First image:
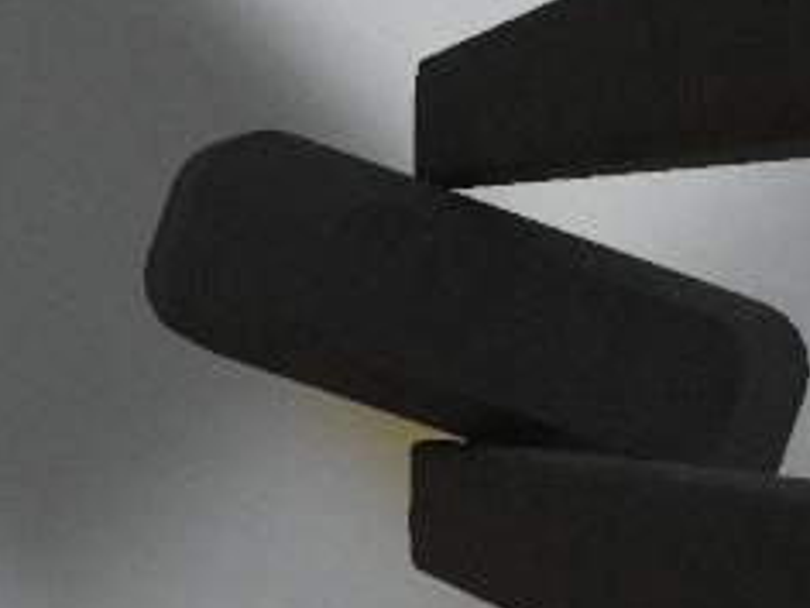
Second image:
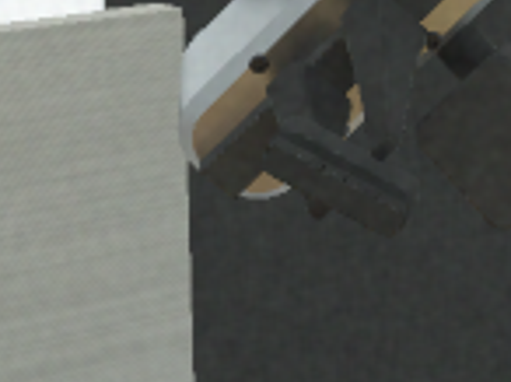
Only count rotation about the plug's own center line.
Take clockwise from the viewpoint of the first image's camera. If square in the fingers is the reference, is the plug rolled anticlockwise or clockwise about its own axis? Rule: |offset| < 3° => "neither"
Clockwise
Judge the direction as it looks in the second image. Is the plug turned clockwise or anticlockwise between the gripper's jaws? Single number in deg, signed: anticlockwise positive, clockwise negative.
18
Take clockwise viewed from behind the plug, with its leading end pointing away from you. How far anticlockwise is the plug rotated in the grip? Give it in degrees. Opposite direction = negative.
-18
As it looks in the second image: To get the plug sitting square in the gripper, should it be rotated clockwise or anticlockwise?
Clockwise
